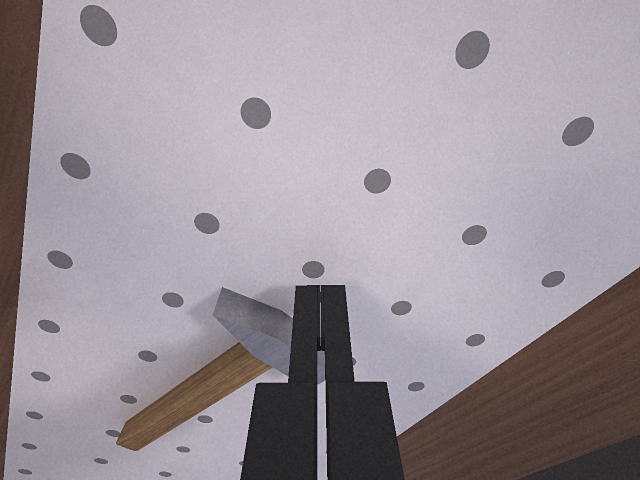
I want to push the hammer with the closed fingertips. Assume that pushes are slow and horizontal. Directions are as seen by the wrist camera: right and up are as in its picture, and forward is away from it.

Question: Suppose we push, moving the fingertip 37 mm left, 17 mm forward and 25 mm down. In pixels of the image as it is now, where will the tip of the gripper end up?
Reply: [253, 332]

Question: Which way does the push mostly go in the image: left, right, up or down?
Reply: left

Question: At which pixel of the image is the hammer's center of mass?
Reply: [271, 350]

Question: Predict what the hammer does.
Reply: It slides, and turns counterclockwise by about 25° (seen from above).

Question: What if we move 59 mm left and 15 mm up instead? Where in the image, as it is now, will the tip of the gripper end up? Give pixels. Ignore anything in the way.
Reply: [203, 262]

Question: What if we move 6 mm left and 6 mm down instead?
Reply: [307, 304]

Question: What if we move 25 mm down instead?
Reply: [320, 342]

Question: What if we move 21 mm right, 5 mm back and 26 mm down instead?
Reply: [364, 347]
